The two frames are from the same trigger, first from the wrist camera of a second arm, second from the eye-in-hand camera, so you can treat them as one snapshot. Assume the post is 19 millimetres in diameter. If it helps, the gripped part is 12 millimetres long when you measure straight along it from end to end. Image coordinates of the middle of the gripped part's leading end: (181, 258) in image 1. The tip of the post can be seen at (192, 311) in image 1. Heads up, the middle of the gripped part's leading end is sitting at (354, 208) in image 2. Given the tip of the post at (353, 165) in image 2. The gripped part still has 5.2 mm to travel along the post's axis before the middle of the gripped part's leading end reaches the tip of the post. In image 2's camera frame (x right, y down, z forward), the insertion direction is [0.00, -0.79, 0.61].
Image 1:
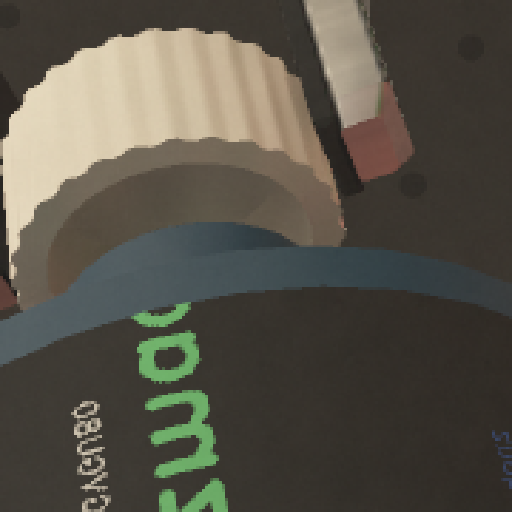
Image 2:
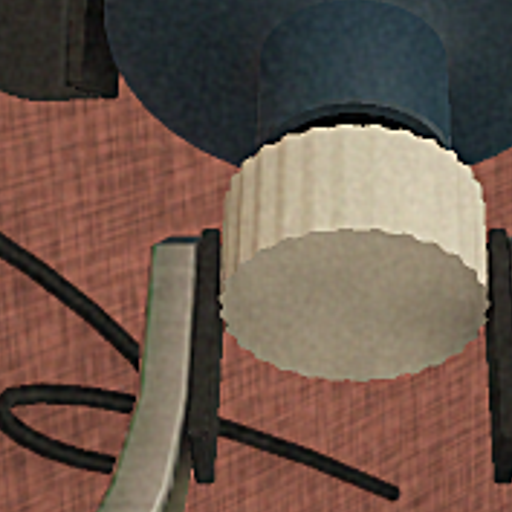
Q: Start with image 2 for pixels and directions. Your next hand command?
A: It's lined up and straight, so slide it straight on.
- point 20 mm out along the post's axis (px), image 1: (157, 118)
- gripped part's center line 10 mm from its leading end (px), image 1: (164, 162)
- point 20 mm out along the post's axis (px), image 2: (353, 339)
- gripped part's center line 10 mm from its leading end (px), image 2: (354, 295)
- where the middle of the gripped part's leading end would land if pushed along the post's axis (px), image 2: (354, 166)
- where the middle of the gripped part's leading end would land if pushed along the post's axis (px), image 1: (191, 312)
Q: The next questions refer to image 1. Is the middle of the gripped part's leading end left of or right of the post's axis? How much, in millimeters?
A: 0.1 mm left
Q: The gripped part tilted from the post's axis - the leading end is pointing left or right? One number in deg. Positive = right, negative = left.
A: 0
